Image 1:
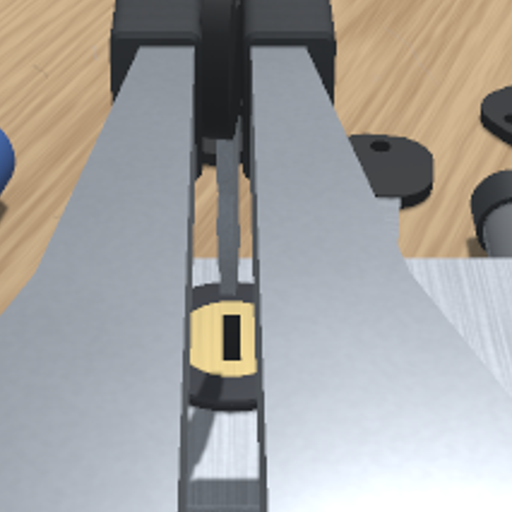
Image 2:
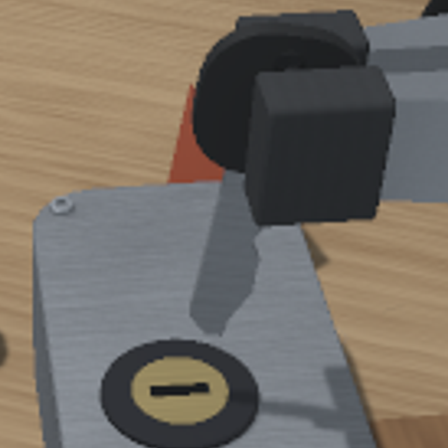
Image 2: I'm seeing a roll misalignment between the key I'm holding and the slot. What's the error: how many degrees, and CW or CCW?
7° CW

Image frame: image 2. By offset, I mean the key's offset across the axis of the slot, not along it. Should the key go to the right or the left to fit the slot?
It should go to the left.

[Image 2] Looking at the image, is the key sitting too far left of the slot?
No

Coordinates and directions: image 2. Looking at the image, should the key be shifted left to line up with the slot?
Yes

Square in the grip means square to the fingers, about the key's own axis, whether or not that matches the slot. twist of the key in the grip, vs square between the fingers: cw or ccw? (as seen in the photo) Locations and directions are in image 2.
cw

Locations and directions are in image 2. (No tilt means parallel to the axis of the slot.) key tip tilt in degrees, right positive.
-8

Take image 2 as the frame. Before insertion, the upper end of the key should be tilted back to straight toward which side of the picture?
Left
